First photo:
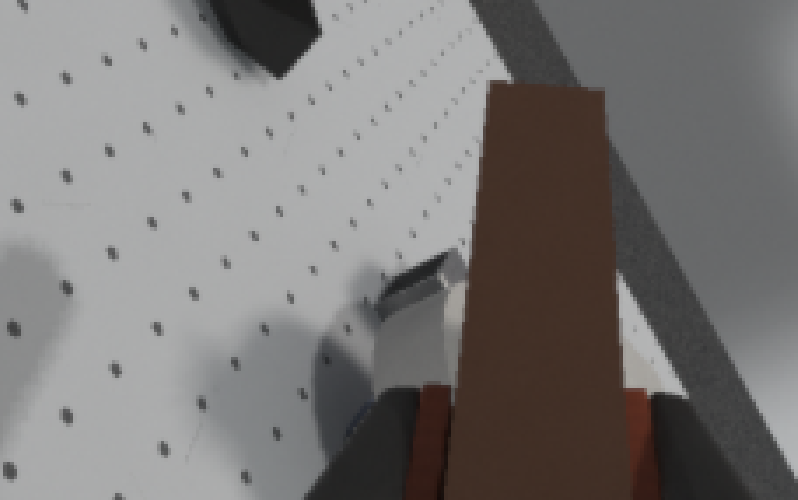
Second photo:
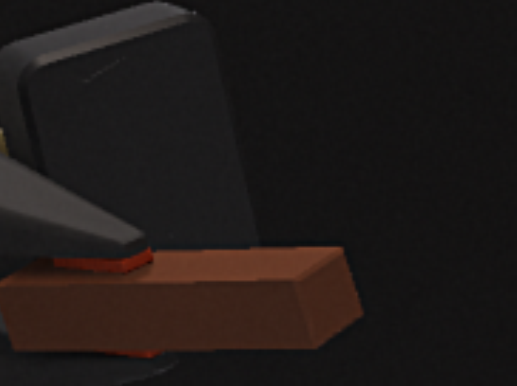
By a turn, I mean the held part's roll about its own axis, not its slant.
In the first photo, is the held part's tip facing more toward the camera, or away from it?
Away
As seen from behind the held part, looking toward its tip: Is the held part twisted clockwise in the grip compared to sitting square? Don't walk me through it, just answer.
Yes
